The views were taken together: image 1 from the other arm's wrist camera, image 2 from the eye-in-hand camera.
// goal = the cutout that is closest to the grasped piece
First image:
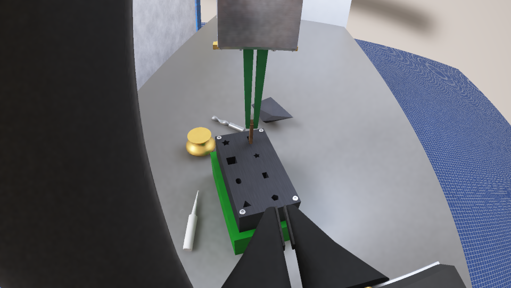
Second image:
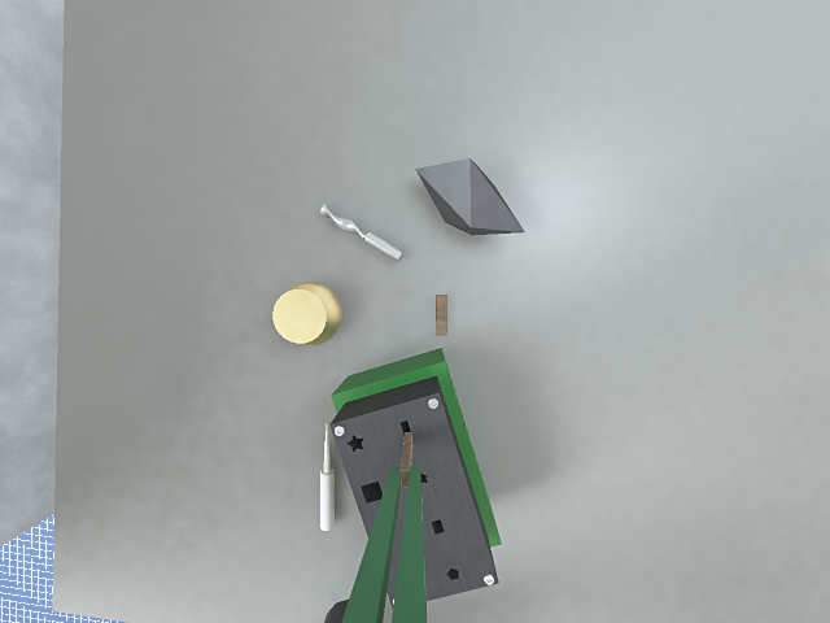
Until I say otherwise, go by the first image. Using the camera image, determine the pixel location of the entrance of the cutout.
(249, 138)

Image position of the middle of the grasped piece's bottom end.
(250, 141)

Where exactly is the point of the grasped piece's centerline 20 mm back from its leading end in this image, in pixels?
(251, 131)

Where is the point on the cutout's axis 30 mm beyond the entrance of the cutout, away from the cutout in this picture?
(250, 122)

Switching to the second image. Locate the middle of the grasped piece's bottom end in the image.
(408, 439)

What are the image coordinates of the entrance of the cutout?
(406, 429)

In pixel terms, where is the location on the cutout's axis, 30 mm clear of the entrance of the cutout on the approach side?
(402, 452)

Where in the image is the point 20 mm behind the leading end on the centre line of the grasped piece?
(407, 457)

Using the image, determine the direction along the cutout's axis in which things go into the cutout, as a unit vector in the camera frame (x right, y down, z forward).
[0.04, -0.08, 1.00]

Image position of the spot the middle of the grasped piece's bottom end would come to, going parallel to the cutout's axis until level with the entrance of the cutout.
(408, 438)

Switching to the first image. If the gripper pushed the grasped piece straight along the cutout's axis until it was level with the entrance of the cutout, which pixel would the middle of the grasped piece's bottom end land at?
(250, 141)

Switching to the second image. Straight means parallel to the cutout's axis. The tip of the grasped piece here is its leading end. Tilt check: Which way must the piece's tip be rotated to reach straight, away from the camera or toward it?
The tip must be rotated 5° away from the camera.

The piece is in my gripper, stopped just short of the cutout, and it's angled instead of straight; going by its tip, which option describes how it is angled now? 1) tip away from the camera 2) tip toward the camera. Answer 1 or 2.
2

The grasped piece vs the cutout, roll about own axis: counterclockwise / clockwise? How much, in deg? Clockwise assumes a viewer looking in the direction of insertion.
14 degrees clockwise

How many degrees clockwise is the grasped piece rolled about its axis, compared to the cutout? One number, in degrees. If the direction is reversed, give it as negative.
+14

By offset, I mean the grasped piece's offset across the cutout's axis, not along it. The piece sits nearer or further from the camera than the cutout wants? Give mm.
Further, 6 mm.

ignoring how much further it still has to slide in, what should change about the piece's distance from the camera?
make it closer
